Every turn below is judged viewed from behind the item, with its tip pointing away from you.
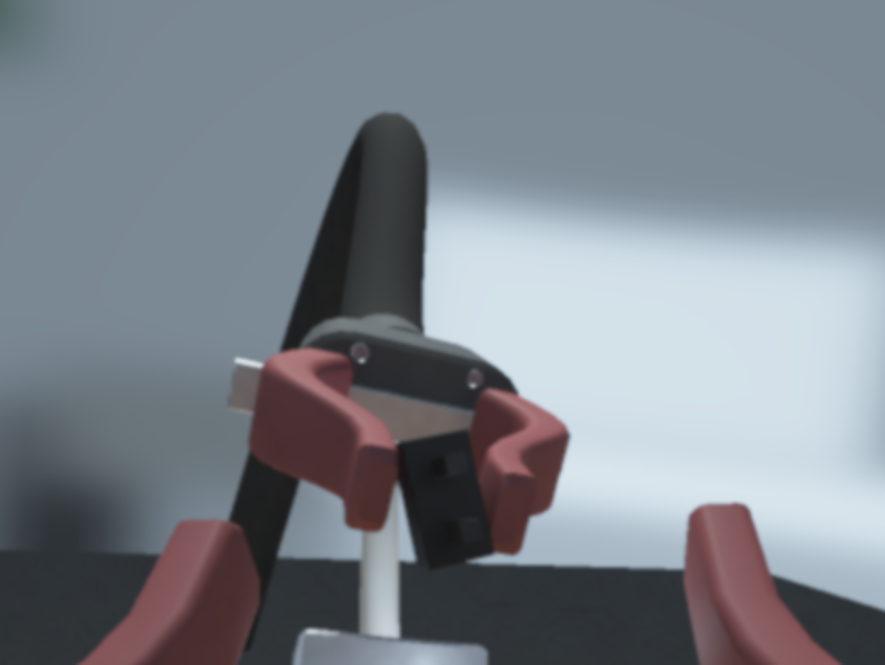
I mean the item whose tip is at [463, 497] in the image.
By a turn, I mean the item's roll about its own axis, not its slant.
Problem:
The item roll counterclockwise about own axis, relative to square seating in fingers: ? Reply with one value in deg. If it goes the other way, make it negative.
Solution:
-23
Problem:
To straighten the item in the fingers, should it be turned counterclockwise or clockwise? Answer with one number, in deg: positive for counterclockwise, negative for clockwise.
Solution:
23
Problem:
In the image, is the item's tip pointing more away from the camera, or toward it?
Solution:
Toward
